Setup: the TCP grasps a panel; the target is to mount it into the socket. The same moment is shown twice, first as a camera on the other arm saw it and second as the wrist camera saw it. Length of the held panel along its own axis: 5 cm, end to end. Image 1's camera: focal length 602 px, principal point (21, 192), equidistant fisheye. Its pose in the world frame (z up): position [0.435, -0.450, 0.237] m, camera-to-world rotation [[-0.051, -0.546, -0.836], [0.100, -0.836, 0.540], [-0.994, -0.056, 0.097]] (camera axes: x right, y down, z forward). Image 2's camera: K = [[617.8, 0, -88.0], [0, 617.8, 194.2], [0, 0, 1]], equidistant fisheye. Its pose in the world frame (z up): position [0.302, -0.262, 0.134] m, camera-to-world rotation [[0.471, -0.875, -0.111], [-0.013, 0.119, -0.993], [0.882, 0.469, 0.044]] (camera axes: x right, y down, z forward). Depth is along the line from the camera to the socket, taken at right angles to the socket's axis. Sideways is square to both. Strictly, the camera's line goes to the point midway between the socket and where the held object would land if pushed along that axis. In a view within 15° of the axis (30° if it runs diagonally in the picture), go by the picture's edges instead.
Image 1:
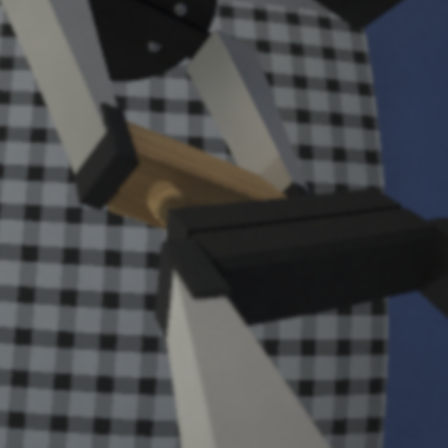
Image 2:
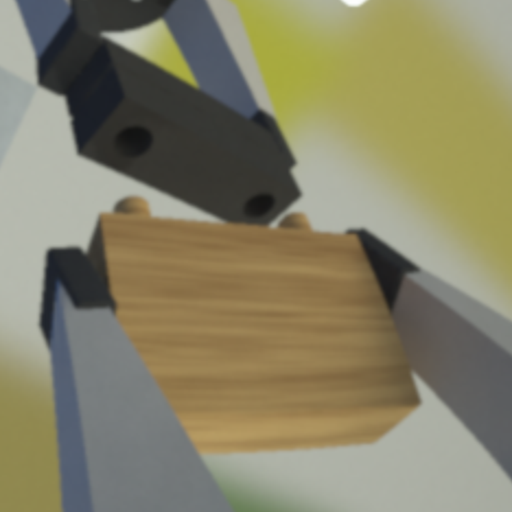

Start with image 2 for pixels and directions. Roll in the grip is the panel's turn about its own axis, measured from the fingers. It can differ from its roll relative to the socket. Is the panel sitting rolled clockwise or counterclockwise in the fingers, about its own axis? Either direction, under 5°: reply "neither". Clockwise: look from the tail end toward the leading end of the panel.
neither

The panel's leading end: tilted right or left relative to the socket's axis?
right

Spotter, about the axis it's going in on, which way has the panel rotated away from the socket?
Counterclockwise

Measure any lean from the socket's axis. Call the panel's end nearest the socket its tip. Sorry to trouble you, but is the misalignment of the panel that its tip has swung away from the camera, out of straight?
Yes

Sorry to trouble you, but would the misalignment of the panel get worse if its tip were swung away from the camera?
Yes

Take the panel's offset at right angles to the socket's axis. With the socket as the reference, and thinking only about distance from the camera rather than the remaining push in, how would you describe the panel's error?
Further from the camera than the target
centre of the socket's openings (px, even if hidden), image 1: (277, 230)
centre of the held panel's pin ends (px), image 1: (243, 236)
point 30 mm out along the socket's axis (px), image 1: (220, 184)
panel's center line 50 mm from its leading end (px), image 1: (174, 167)
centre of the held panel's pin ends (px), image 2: (215, 215)
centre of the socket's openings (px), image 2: (202, 176)
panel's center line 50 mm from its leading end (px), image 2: (272, 432)
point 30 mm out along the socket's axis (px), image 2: (243, 291)
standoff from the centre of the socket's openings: 5.9 mm
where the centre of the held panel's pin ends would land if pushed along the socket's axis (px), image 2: (208, 195)
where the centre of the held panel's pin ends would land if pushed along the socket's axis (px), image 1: (254, 247)

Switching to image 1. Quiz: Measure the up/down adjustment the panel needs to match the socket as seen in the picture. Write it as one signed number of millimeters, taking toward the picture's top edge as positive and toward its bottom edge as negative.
+6.2 mm

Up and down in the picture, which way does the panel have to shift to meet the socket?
Up
